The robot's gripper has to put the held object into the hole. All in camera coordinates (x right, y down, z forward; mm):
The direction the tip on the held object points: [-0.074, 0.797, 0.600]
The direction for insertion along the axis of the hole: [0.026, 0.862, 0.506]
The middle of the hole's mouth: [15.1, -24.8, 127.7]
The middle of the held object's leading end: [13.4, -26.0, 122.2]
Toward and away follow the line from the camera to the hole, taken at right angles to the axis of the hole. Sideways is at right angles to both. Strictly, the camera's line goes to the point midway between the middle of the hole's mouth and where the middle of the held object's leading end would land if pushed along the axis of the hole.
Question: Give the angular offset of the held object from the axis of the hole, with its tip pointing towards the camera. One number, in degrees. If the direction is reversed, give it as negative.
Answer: -6
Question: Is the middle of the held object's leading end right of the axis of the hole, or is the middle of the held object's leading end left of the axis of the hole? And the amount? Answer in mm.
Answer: 1.1 mm left
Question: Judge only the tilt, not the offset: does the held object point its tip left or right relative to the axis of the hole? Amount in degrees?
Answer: 6° left
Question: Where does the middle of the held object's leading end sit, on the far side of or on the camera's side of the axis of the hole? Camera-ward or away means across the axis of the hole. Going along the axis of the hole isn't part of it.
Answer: camera's side
